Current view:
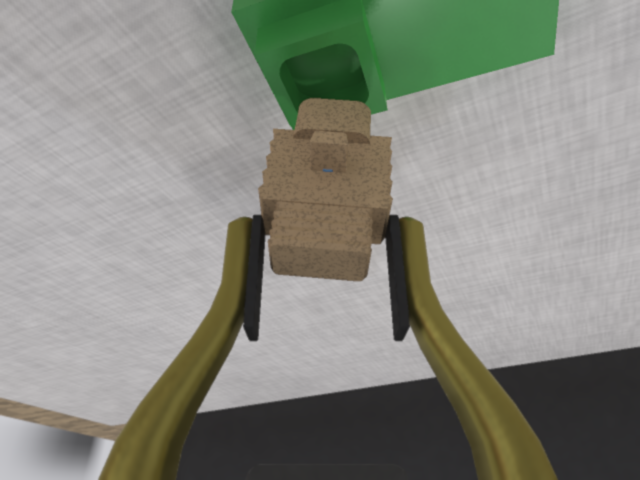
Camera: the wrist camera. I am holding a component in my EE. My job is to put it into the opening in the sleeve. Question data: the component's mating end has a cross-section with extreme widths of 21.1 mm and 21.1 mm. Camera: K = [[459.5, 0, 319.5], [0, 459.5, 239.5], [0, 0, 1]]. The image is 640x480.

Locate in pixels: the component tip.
(334, 128)
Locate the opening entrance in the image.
(325, 84)
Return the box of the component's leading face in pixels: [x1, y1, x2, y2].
[300, 97, 370, 156]
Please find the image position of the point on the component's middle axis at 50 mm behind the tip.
(319, 260)
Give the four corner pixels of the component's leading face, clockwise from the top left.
(300, 97), (370, 102), (364, 156), (301, 151)
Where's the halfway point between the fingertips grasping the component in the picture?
(325, 223)
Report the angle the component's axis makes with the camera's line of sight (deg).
37 degrees
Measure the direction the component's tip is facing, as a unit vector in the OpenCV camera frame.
[0.09, -0.77, 0.63]
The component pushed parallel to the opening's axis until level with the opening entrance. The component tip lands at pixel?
(333, 102)
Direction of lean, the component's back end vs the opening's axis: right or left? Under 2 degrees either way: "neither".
Left
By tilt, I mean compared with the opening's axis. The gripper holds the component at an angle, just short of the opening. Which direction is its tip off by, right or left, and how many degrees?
Right, 5 degrees
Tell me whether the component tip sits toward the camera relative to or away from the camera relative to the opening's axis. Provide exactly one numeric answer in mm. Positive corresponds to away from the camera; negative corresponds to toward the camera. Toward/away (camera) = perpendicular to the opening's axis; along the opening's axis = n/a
7
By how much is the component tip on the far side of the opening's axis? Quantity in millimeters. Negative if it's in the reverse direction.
7
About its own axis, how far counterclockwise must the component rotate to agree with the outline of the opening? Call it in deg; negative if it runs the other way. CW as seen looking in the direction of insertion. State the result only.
20
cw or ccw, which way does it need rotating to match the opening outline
ccw
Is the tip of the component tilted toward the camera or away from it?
away
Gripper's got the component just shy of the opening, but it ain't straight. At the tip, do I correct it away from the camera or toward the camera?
Toward
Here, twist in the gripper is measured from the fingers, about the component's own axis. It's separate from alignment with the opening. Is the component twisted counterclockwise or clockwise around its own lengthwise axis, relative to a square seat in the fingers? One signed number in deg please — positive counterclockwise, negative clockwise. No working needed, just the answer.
-1
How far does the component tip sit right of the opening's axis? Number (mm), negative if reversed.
2
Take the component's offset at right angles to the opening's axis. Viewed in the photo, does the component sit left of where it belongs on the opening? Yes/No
No
